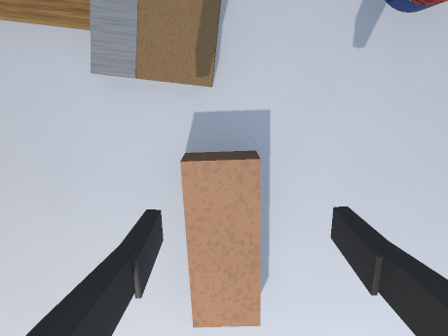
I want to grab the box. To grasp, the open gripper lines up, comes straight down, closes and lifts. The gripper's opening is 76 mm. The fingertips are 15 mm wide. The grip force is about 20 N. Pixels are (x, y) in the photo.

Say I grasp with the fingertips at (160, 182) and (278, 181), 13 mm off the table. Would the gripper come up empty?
No.
